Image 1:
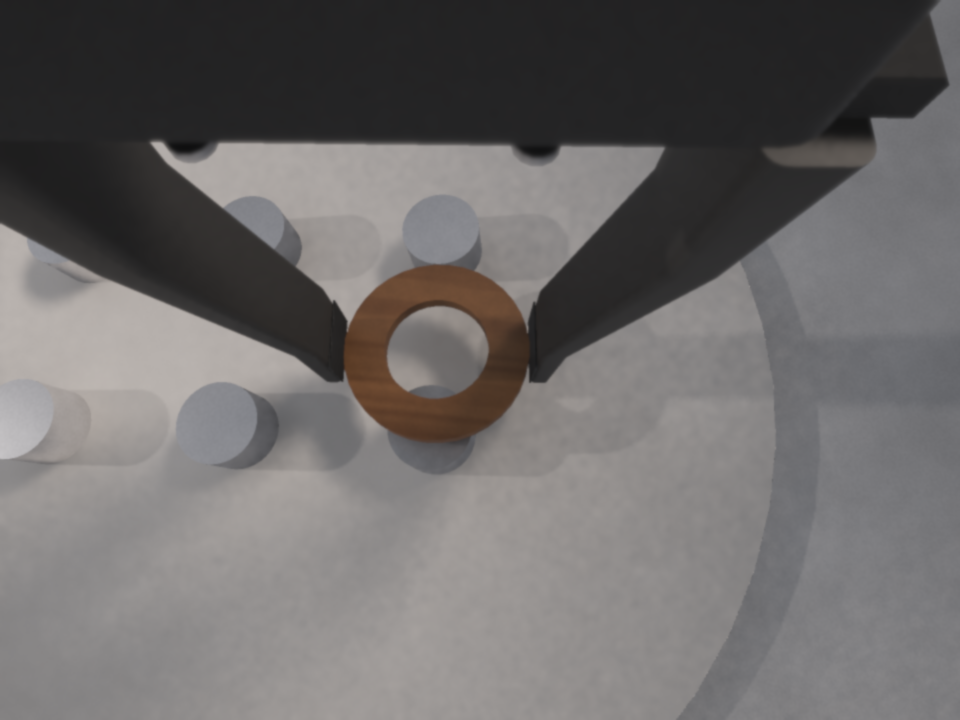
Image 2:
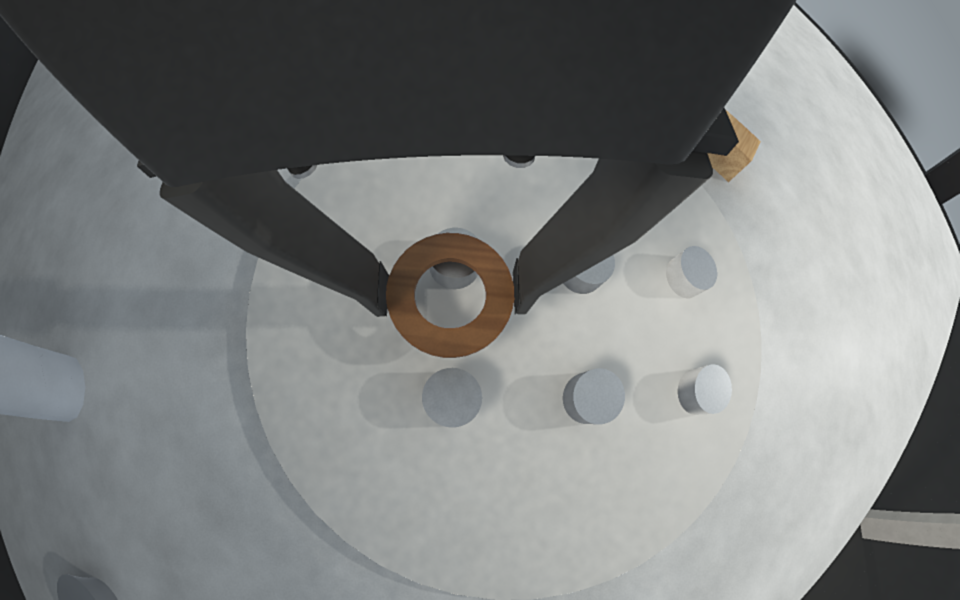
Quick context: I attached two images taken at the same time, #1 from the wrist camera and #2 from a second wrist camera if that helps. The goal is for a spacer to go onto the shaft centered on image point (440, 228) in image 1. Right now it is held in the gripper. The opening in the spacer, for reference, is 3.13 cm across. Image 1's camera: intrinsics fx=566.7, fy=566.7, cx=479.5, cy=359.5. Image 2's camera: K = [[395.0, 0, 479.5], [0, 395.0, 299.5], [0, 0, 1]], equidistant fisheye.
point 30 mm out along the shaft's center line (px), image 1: (426, 175)
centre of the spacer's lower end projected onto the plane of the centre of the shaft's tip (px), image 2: (450, 297)
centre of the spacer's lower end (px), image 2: (450, 295)
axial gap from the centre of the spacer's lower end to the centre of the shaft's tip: 4 mm
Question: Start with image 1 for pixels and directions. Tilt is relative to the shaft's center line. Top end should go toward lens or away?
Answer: toward
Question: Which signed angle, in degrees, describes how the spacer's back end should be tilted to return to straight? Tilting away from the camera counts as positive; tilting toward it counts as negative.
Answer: -2°
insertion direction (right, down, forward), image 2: [-0.09, 0.28, 0.96]
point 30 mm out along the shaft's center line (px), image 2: (453, 394)
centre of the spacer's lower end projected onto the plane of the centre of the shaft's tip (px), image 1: (439, 356)
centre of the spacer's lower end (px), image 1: (437, 353)
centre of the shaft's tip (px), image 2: (452, 397)
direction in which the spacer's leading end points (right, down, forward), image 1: [0.03, 0.32, 0.95]
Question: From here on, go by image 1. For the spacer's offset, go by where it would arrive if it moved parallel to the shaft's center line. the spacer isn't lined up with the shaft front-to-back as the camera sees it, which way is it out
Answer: forward, toward the camera
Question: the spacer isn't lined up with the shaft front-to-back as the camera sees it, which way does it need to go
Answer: back, away from the camera
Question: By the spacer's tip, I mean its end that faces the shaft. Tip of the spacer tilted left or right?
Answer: Left
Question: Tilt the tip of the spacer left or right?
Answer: Right
